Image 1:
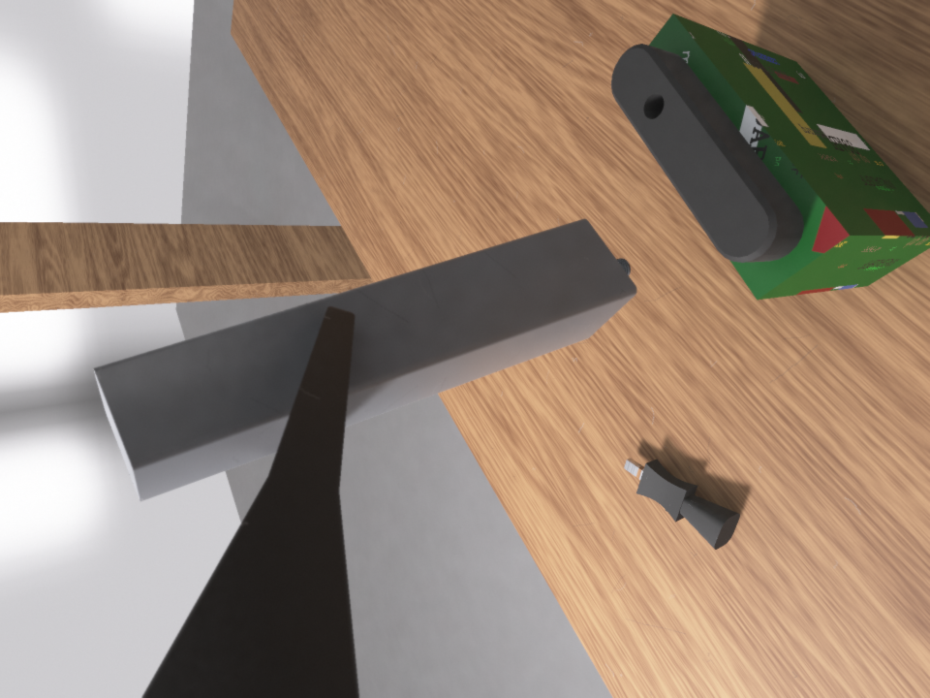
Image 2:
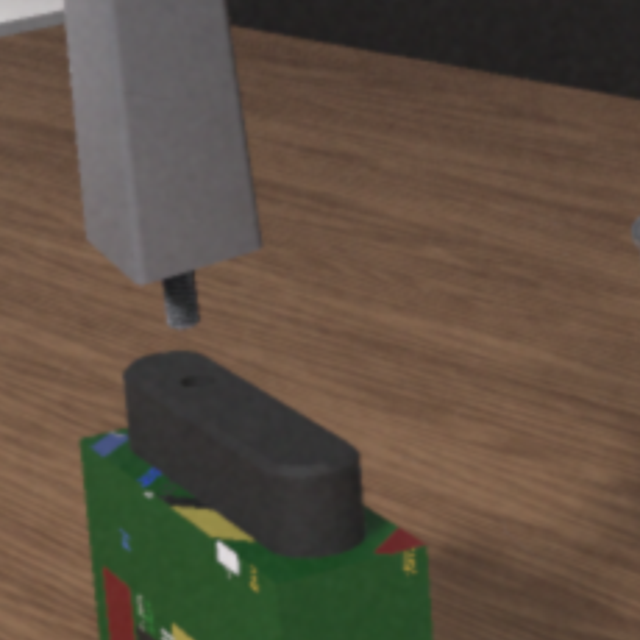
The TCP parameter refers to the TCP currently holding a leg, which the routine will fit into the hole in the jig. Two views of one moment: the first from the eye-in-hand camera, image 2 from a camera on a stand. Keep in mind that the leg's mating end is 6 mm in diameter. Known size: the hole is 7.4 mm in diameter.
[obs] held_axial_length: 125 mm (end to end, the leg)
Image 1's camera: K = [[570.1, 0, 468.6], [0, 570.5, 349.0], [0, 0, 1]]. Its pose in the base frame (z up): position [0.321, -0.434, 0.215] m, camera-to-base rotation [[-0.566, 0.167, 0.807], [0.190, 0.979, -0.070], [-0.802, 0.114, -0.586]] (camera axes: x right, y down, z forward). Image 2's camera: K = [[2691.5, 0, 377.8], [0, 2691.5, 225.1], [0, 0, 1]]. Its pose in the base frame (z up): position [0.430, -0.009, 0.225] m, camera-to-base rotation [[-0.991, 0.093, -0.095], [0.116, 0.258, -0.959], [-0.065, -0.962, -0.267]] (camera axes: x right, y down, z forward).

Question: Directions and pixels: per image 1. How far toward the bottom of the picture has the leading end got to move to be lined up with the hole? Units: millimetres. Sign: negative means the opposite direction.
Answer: -46
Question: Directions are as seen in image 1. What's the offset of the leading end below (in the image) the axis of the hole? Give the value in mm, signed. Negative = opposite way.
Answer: 46
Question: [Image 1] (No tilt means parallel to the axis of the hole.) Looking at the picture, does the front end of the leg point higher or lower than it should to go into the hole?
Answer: higher
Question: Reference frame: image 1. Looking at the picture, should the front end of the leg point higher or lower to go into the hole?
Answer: lower
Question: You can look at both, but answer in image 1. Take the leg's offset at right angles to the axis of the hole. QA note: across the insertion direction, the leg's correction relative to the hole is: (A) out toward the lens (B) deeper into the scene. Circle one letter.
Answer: B
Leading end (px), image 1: (622, 268)
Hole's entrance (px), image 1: (653, 106)
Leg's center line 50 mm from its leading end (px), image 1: (485, 314)
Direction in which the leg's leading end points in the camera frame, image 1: [0.78, -0.29, 0.56]
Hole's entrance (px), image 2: (198, 381)
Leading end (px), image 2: (183, 322)
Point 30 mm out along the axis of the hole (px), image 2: (185, 233)
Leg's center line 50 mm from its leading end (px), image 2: (151, 56)
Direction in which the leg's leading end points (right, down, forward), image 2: [0.08, 0.90, 0.43]
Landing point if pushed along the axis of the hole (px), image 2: (196, 470)
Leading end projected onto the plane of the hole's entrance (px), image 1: (680, 265)
